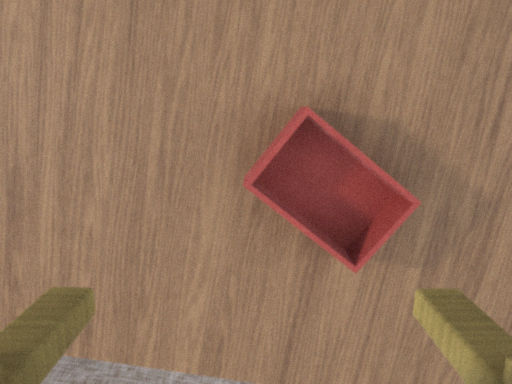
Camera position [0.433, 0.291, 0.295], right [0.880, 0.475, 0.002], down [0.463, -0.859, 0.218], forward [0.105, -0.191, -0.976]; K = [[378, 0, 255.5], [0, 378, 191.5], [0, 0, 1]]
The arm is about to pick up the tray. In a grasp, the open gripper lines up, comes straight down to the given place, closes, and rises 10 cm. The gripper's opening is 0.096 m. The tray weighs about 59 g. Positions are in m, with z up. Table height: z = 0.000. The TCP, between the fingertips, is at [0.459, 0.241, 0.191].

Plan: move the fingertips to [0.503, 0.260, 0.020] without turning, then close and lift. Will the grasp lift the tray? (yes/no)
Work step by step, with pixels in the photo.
Open fingertips: [253, 190] and [382, 191]
Their height above the table: 0.020 m
Way in: a finger hits the tray at [253, 189].
Answer: no
